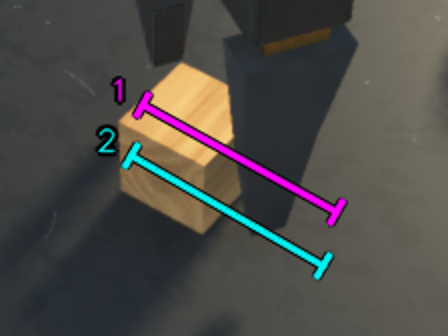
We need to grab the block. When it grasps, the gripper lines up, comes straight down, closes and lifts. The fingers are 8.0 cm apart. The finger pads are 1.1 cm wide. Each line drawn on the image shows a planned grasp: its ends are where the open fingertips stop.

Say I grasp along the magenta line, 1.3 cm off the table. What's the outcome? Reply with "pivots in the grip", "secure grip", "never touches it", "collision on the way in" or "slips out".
secure grip
